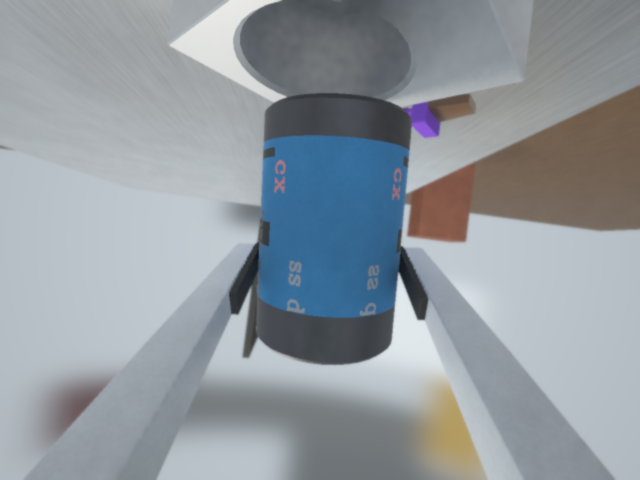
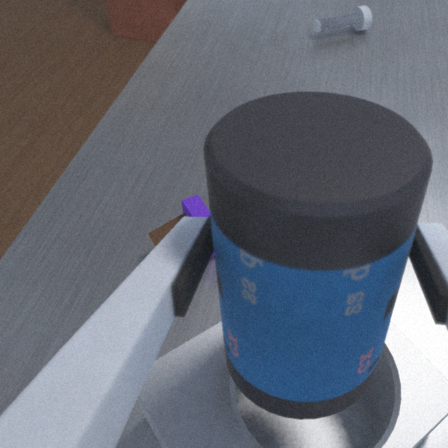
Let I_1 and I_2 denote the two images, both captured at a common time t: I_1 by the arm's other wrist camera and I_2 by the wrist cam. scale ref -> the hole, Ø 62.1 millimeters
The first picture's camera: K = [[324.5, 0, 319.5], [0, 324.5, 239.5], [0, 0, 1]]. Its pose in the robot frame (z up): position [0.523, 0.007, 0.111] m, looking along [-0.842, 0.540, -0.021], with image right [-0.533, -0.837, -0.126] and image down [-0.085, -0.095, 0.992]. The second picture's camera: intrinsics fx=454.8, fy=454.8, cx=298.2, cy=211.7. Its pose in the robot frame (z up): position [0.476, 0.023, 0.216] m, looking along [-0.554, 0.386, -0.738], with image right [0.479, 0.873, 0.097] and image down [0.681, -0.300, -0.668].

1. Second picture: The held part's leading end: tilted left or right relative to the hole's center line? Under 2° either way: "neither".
Right
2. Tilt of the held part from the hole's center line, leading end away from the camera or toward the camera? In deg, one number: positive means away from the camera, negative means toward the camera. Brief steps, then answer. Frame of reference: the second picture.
Leading end at [302, 347]
50 mm back along its center line: [309, 248]
If it were straight, that would be at [320, 268]
The difference has a component of 17.4 px away from the camera
At about 2.77 px/mm, that's 17.4 / 2.77 = 6.3 mm
Its tail end leans asin(6.3 / 50) = 7° that way, so its leading end points toward the camera
Answer: -7
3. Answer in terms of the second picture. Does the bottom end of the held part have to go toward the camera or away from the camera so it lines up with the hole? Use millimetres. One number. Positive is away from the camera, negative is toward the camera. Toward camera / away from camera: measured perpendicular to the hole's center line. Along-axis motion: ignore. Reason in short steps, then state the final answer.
The second picture: leading end at [302, 347], hole at [316, 377]
The first picture: leading end at [338, 115], hole at [324, 67]
Let g be the gap along the axis, d the offset away from the second picture's camera, and s the offset to the right in the second picture
s ≈ -8.1 mm
In the second picture it looks 8.3 mm out along the axis: 0.4 g + 0.92 d + 0.05 s = 8.3
In the first picture it looks 15.4 mm out along the axis: 0.87 g + 0.48 d - 0.07 s = 15.4
Solving: g = 15.6 mm, d = 2.7 mm
Answer: -2.7
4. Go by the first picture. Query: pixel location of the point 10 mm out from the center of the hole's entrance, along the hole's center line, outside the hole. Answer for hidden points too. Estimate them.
[320, 93]
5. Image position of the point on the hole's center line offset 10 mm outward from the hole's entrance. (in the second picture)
[319, 367]
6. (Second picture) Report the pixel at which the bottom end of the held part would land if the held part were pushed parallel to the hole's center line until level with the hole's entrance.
[298, 365]
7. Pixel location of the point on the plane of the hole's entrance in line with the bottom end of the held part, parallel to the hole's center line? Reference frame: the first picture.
[343, 75]
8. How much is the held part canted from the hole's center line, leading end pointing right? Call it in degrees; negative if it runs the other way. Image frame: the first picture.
-4
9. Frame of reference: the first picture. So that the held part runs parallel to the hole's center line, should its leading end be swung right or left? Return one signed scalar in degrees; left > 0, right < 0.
-4
